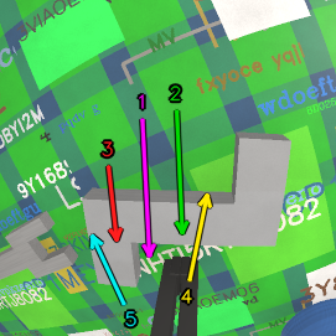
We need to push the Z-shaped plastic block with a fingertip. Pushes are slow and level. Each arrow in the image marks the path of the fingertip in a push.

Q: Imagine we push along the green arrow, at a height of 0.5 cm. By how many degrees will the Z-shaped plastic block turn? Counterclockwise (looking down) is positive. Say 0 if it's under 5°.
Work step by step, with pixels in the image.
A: The push goes from (176, 111) to (182, 232).
In the image, it goes mostly down.
The center of mass is at (181, 217).
The push's line passes through the center of mass.
Pushing down, through the center of mass, slides it with almost no turn.
Answer: 0
